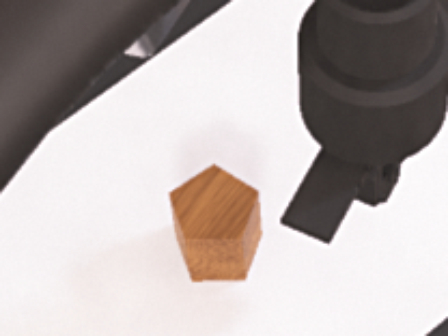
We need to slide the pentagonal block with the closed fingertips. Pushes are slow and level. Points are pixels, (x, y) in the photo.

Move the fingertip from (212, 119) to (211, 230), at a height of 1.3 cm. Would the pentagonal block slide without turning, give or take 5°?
Yes
